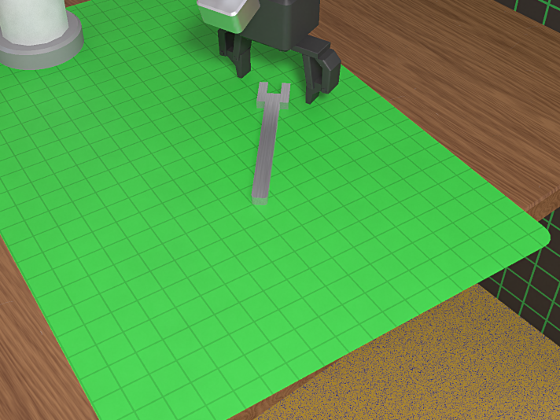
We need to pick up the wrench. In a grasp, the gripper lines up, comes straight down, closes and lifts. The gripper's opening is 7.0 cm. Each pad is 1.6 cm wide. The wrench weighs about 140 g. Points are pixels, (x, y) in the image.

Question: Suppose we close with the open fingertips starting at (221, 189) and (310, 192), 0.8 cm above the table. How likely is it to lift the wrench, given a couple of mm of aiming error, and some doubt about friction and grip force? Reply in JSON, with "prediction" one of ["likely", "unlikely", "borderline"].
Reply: {"prediction": "borderline"}
